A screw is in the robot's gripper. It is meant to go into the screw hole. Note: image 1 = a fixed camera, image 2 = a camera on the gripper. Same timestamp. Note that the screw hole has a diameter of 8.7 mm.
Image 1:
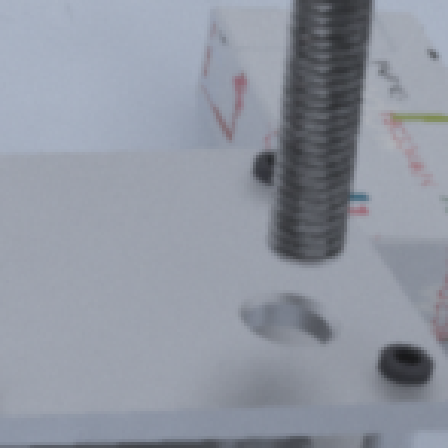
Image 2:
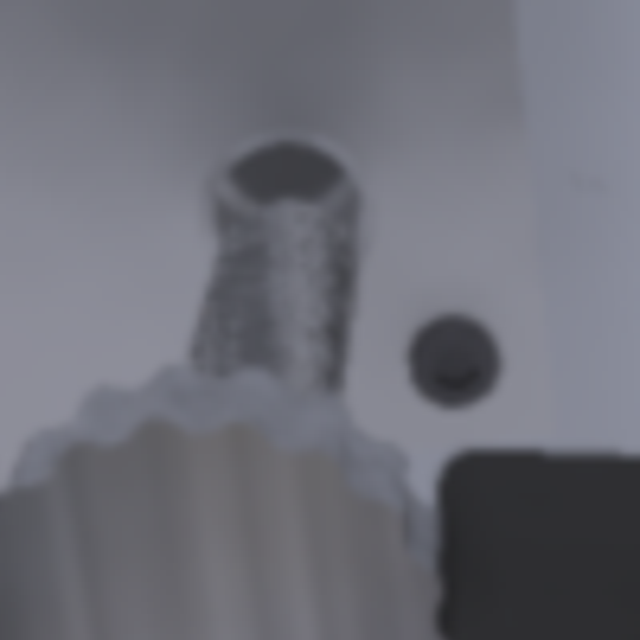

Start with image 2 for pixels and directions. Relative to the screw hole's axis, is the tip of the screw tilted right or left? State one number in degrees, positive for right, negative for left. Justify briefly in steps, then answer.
Tip at x=288, y=267
30 mm back along its center line: x=237, y=487
If it were straight, that would be at x=296, y=480
The difference has a component of 59.0 px left
At about 22.9 px/mm, that's 59.0 / 22.9 = 2.6 mm
Its tail end leans asin(2.6 / 30) = 5° that way, so its tip points right
=> 5
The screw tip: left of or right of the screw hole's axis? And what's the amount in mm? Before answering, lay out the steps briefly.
Tip at x=288, y=267, screw hole at x=287, y=218
Gap along the axis ≈ 8.8 mm
Pushed straight in, it lands at x=287, y=220
Its miss has a component of 0.3 px left
Scale that way ≈ 17.43 px/mm
Offset = 0.3 / 17.43 = 0.0 mm
=> 0.0 mm
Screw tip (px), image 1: x=305, y=246
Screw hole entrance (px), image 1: x=290, y=319
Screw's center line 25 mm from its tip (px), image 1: x=329, y=30
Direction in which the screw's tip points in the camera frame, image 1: [0.01, 0.87, 0.49]
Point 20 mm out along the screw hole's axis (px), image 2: x=291, y=334
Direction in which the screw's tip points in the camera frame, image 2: [0.11, -0.34, 0.93]
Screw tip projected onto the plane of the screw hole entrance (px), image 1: x=290, y=320
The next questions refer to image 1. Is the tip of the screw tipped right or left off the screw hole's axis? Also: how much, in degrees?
Right, 4°
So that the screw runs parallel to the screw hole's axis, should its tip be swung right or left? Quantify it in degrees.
Left, 4°
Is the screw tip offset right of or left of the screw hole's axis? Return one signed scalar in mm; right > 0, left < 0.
0.0
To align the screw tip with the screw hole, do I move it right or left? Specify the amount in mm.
0.0 mm
